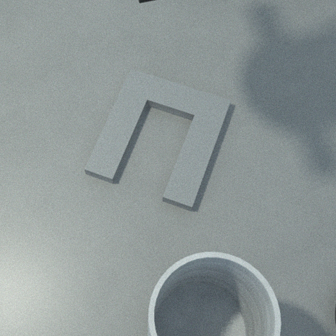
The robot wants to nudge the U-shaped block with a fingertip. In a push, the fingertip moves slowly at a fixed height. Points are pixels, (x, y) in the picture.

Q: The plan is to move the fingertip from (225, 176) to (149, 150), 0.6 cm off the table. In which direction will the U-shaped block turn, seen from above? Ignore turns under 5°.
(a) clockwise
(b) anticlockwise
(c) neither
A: a
